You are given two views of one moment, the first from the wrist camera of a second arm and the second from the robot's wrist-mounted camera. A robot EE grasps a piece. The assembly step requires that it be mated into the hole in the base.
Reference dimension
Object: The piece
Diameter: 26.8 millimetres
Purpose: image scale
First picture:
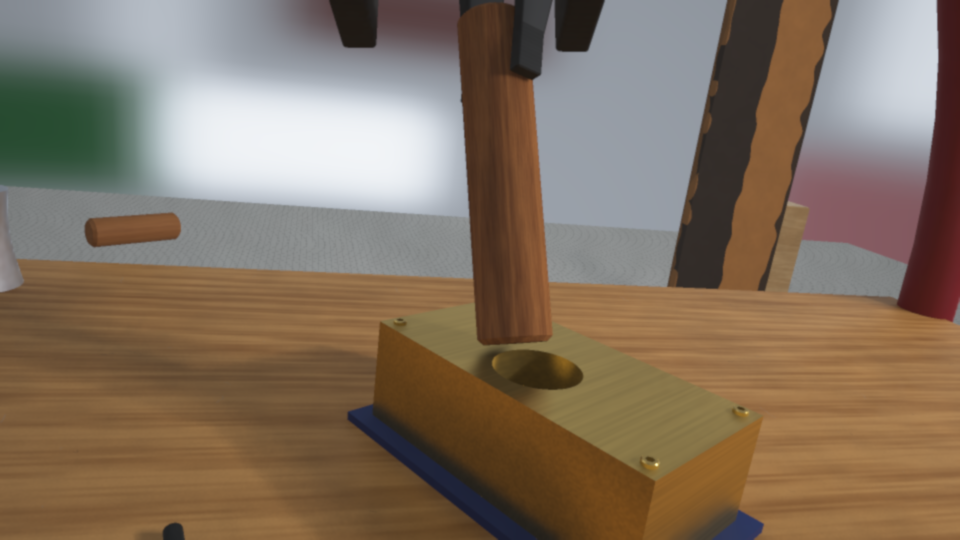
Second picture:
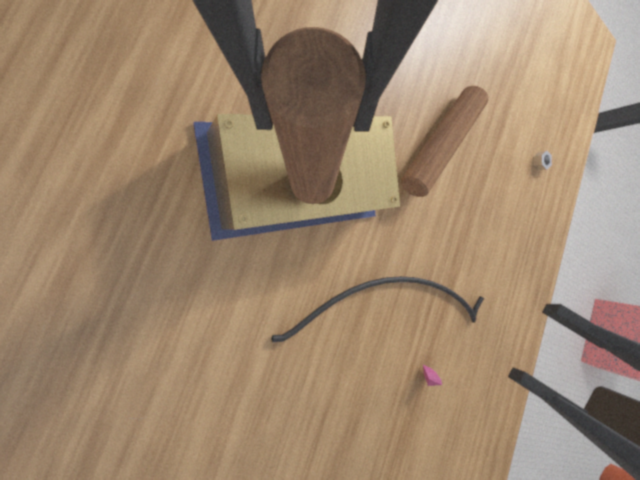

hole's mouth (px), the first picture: (537, 368)
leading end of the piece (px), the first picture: (515, 343)
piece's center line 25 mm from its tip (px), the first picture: (510, 273)
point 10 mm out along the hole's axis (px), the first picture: (541, 341)
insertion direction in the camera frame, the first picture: [-0.12, 0.95, 0.28]
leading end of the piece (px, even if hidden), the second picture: (312, 183)
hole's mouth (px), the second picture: (321, 180)
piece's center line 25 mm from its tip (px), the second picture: (312, 173)
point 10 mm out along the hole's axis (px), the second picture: (329, 178)
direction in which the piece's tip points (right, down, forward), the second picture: [-0.02, 0.06, 1.00]
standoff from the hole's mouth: 6.0 mm
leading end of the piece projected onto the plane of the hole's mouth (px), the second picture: (308, 184)
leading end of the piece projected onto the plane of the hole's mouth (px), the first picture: (512, 358)
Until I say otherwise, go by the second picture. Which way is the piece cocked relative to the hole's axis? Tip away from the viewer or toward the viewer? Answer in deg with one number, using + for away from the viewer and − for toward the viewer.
23
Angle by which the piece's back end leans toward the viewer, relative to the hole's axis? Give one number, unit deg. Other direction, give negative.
23
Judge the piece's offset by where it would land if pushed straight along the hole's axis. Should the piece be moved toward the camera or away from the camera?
away from the camera
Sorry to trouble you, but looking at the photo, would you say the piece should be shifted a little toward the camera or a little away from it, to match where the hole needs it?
away
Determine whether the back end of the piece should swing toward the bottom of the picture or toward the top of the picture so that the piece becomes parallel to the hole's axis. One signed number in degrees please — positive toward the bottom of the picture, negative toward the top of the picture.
13
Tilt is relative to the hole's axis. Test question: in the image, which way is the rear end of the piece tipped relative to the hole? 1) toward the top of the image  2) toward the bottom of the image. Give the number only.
1
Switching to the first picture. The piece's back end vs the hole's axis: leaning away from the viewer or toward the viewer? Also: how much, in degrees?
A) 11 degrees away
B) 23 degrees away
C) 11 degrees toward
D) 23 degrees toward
B
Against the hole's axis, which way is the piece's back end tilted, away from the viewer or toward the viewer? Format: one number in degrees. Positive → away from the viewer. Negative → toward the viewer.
23
